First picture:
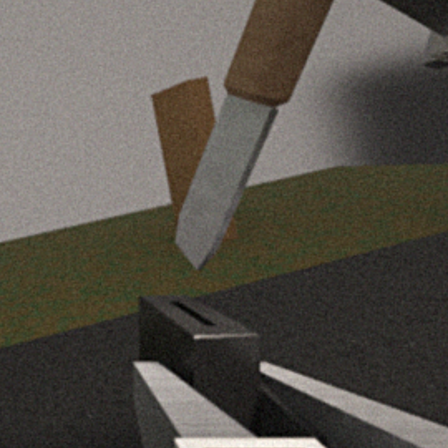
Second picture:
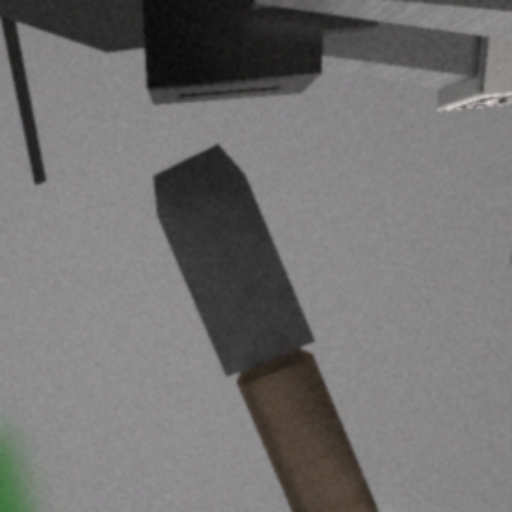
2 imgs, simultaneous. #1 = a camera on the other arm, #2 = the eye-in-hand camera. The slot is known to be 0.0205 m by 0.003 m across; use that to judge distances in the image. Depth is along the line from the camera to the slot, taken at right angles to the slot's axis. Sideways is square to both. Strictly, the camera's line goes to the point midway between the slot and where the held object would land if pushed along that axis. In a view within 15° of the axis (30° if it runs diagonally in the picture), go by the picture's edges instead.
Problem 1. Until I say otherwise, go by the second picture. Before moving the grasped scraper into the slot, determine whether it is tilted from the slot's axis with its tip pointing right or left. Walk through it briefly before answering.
Tip at (185, 160)
50 mm back along its center line: (279, 382)
If it were straight, that would be at (192, 387)
The difference has a component of 85.3 px right
At about 4.56 px/mm, that's 85.3 / 4.56 = 18.7 mm
Its rear end leans asin(18.7 / 50) = 22° that way, so its tip points left
=> Left

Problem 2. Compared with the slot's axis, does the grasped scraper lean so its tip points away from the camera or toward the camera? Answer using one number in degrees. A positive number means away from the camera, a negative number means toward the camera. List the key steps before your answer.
If it were straight, the grasped scraper would be seen about 85° from end-on
It's seen about 74° from end-on
Its rear end leans 85 - 74 = 11° toward the camera, so its tip points away from the camera
=> +11

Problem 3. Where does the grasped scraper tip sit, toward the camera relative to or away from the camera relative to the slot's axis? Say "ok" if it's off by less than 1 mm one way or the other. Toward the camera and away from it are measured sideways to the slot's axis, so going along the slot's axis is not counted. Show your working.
The second picture: tip at (185, 160), slot at (229, 92)
The first picture: tip at (187, 255), slot at (190, 312)
Let g be the gap along the axis, d the offset away from the second picture's camera, and s the offset to the right in the second picture
s ≈ -9.2 mm
In the second picture it looks 11.6 mm out along the axis: 0.98 g + 0.19 d + 0.01 s = 11.6
In the first picture it looks -0.7 mm across the axis (right is positive): -0.88 d + 0.48 s = -0.7
Solving: g = 12.7 mm, d = -4.2 mm
=> Toward
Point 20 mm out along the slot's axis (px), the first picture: (189, 233)
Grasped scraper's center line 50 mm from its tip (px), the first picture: (259, 78)
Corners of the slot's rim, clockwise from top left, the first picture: (167, 301), (177, 300), (218, 325), (205, 326)
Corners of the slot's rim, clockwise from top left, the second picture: (178, 94), (282, 86), (279, 89), (179, 97)
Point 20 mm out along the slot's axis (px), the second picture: (229, 194)
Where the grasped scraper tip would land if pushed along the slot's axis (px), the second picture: (183, 91)
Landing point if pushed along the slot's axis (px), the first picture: (187, 301)
